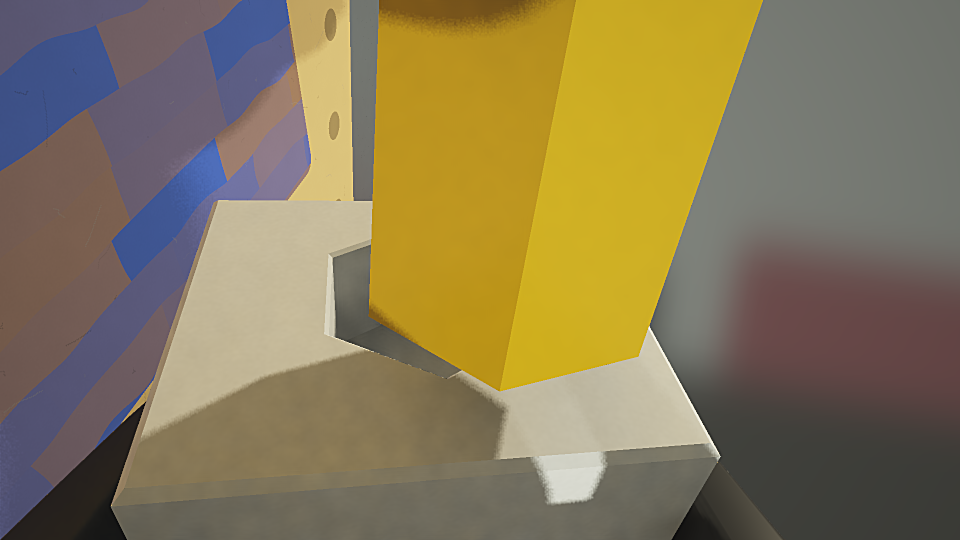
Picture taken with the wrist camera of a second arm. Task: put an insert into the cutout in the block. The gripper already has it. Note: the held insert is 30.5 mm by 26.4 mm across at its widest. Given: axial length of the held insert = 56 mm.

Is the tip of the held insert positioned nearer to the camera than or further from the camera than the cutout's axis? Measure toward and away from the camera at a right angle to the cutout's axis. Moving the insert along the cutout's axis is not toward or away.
nearer
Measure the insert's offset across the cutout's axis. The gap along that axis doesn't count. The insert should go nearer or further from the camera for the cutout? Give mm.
Further, 12.6 mm.
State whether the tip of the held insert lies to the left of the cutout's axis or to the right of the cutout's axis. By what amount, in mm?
right, 8.8 mm
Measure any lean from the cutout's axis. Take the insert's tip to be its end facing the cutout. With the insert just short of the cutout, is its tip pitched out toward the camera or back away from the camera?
Out toward the camera
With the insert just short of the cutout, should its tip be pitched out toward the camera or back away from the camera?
Back away from the camera
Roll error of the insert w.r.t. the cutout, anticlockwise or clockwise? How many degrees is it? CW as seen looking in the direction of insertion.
clockwise, 14°
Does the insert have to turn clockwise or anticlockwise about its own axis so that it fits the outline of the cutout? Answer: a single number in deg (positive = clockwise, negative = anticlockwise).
-14
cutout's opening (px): [433, 288]
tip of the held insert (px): [506, 292]
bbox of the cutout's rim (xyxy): [329, 227, 539, 369]
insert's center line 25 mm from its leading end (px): [550, 53]
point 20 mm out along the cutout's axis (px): [443, 155]
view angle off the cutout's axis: 50°
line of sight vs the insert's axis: 56°
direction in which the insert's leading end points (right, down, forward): [-0.12, 0.84, 0.53]
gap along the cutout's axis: 11.2 mm
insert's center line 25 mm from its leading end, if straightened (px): [547, 61]
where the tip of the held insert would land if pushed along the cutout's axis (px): [493, 364]
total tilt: 6°
